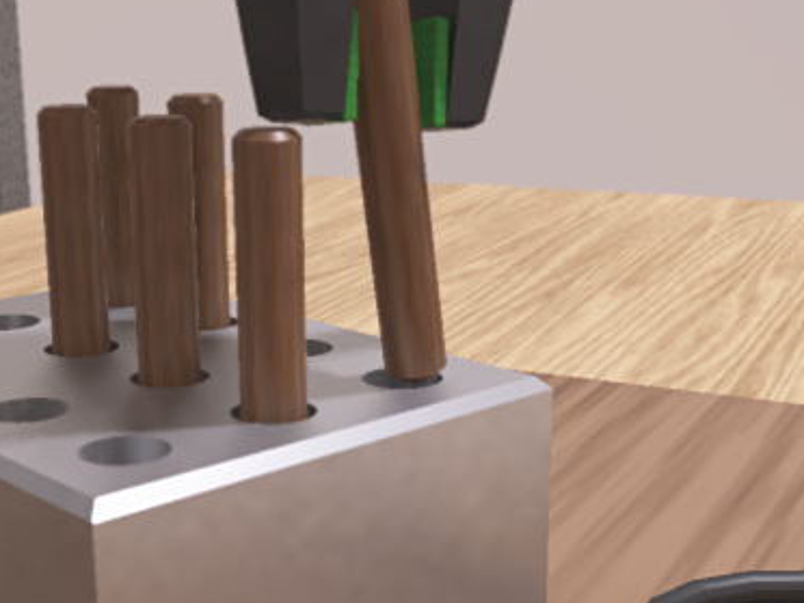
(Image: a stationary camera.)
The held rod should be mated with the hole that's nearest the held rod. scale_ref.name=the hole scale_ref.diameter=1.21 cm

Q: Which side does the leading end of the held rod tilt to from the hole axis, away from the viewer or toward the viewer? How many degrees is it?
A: 8° away
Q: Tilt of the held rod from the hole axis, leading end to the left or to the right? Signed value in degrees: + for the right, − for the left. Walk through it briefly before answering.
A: Leading end at (416, 371)
50 mm back along its center line: (375, 30)
If it were straight, that would be at (417, 20)
The difference has a component of 41.2 px to the left
At about 7.41 px/mm, that's 41.2 / 7.41 = 5.6 mm
Its back end leans asin(5.6 / 50) = 6° that way, so its leading end points to the right
Answer: 6
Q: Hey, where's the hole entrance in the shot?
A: (402, 377)
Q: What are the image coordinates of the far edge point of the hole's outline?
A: (402, 367)
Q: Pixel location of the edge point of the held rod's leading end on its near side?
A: (417, 381)
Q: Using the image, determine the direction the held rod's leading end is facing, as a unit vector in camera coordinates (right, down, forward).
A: [0.14, 0.90, 0.41]
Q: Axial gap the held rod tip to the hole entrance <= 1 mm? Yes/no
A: Yes
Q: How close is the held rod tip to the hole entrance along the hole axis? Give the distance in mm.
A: 0.8 mm
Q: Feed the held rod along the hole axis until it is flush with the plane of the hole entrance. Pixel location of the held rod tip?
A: (416, 377)
